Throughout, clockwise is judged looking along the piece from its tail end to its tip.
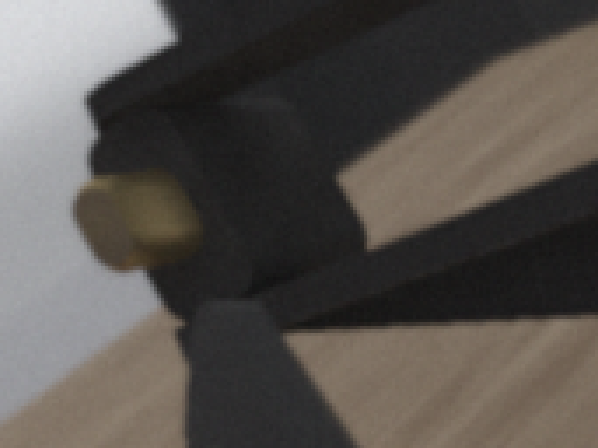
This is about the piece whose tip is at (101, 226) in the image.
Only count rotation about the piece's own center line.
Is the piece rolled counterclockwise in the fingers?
no
